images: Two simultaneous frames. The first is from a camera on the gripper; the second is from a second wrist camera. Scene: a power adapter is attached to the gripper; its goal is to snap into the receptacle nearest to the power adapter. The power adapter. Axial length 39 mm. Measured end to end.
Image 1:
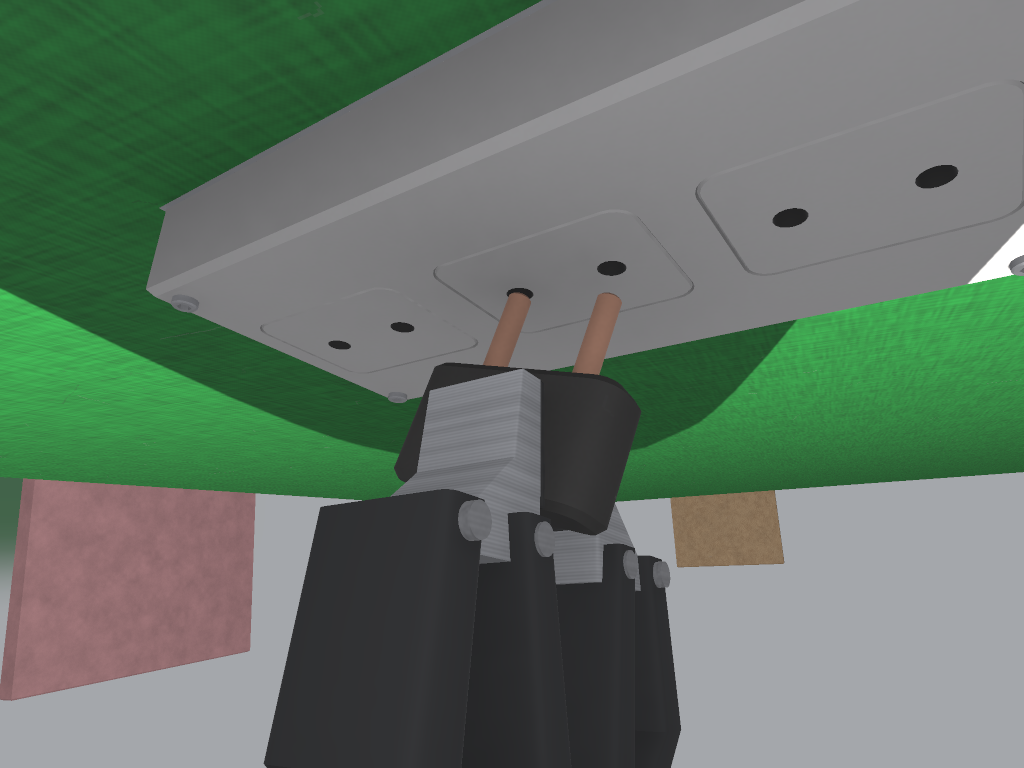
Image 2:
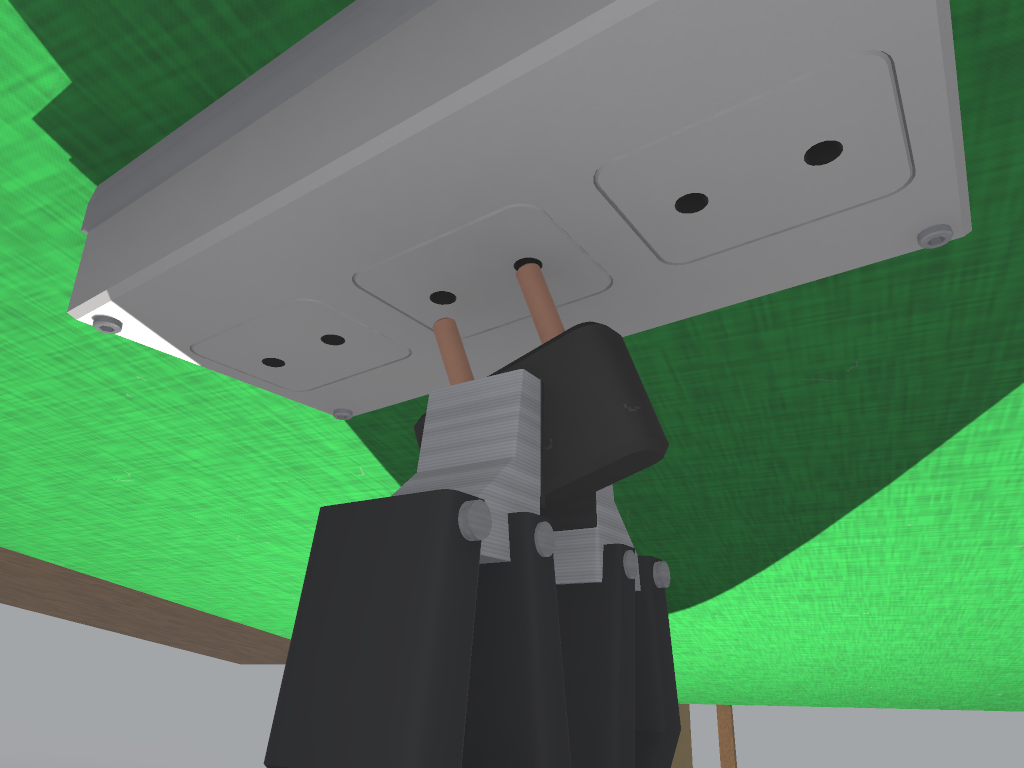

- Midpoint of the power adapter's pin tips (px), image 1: [563, 297]
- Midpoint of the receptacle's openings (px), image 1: [563, 281]
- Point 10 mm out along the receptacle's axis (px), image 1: [563, 332]
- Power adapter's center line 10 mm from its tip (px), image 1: [546, 346]
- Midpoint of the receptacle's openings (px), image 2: [483, 282]
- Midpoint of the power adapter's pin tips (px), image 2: [483, 296]
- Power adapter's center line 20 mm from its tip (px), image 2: [518, 393]
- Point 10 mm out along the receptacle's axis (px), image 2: [484, 331]
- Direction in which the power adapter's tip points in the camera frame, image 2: [-0.30, -0.87, 0.40]
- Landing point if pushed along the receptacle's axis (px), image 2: [483, 282]
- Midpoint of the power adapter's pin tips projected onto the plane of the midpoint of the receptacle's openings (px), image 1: [563, 282]

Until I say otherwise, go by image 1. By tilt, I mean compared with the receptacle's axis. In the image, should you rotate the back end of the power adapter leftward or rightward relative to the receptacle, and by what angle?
Rightward, 17°

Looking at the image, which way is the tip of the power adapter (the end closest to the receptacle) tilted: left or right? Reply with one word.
right

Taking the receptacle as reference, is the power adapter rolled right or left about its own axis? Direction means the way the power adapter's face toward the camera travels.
Right

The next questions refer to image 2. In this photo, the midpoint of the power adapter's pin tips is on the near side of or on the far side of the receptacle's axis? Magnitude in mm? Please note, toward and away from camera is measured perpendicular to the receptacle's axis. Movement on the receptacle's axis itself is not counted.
0.2 mm to the near side

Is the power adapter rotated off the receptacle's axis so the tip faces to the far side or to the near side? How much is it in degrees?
2° to the far side

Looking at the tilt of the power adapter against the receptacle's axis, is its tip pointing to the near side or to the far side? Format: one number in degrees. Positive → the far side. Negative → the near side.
2
